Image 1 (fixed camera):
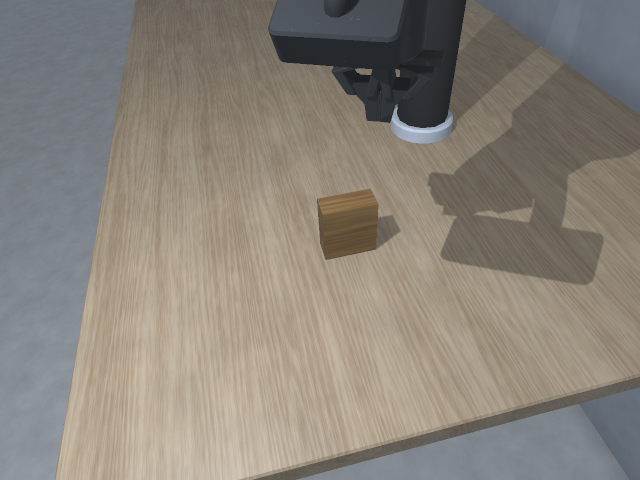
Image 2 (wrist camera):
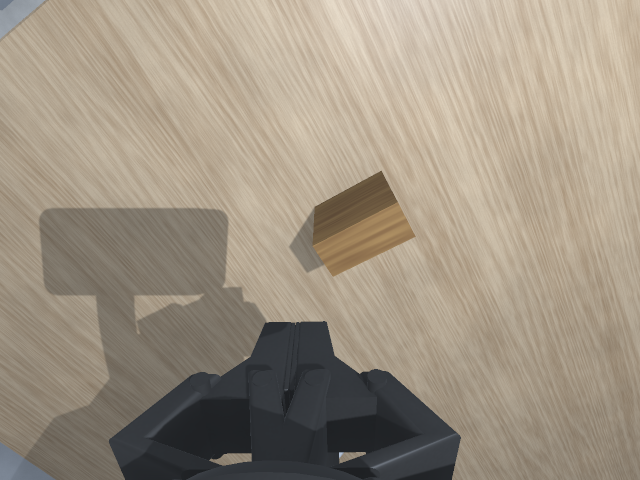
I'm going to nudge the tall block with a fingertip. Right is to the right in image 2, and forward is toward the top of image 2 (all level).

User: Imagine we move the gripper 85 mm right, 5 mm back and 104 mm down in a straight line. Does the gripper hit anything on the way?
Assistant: No
